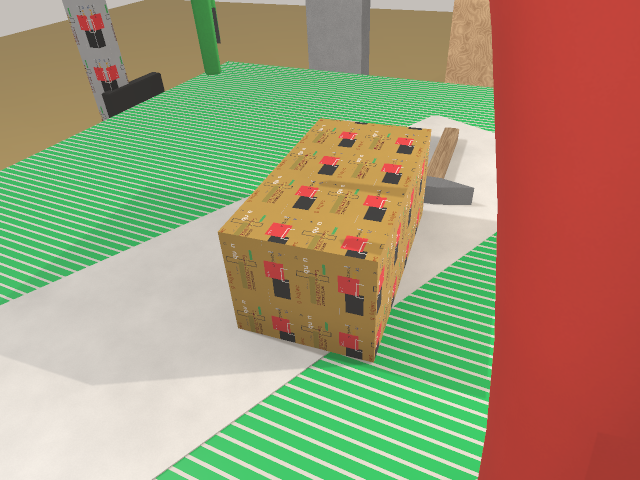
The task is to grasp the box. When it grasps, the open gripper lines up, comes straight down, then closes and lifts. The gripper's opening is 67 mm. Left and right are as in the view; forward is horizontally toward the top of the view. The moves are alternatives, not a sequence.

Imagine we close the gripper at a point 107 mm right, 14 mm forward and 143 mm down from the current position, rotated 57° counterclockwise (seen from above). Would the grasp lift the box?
No.

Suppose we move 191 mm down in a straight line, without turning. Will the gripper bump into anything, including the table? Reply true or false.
true

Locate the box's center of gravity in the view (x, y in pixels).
(342, 220)

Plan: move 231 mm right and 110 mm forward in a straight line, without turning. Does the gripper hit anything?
No

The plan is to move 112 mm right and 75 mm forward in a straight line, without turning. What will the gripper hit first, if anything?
Nothing

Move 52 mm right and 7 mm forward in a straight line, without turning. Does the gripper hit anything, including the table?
No.
